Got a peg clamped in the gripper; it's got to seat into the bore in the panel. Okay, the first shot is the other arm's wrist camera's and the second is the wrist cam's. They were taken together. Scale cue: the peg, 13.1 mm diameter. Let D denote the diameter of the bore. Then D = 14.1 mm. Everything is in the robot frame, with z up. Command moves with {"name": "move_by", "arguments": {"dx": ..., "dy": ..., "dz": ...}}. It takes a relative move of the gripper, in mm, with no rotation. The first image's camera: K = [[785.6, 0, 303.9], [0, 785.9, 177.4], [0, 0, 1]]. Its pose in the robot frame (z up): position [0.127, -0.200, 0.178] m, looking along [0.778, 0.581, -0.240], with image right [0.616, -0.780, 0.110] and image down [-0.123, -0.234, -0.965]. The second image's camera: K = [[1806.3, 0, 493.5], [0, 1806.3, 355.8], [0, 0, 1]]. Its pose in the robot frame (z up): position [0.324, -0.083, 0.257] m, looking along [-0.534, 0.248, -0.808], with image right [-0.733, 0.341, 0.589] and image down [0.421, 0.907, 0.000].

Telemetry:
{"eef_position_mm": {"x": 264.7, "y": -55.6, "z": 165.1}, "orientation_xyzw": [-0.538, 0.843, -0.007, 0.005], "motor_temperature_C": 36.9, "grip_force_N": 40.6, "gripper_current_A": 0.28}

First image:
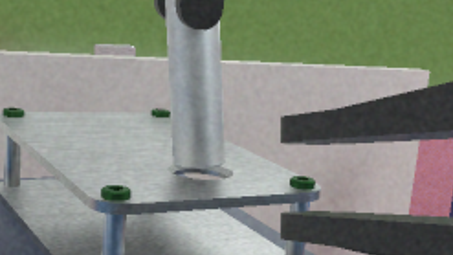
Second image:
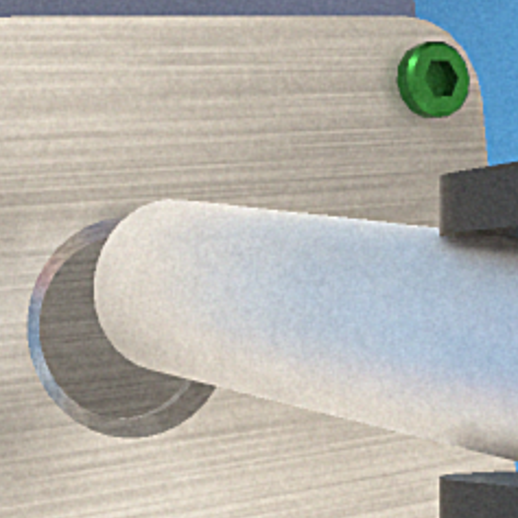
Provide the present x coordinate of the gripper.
264.7
